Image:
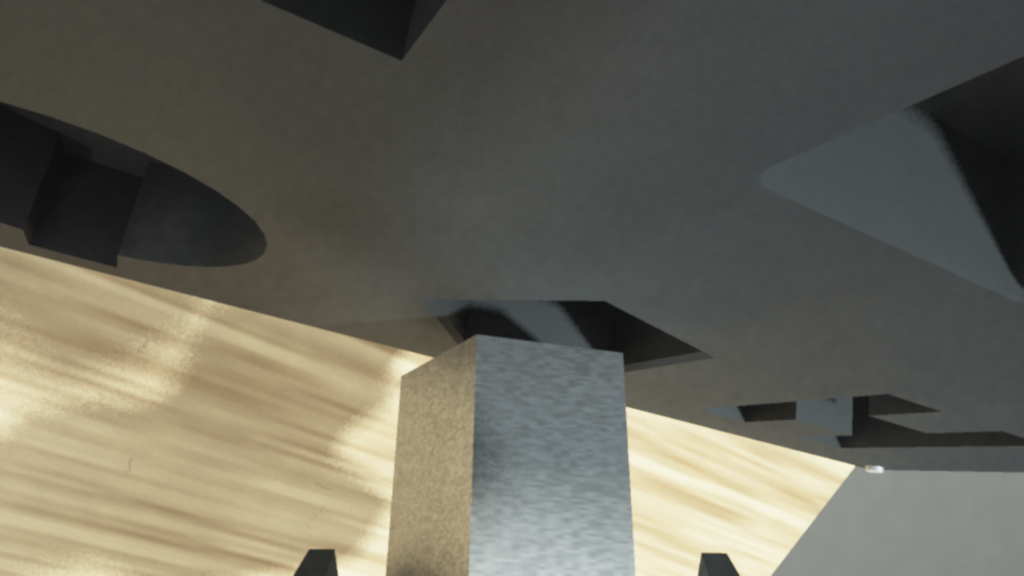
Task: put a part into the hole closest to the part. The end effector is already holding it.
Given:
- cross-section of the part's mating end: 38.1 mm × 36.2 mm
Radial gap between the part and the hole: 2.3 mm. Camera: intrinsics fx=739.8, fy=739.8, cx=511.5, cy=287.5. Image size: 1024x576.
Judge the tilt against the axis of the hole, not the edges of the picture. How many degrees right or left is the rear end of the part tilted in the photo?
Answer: 8° right.
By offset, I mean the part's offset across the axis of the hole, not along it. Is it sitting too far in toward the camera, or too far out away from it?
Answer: Too far out away from it
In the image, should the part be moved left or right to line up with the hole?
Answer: Right
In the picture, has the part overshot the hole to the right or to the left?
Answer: It has overshot to the left.
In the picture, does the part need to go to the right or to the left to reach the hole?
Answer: It needs to go to the right.
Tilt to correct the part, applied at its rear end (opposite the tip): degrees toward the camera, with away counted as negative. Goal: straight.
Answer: -8°
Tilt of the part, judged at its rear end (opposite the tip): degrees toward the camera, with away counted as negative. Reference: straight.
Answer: 8°
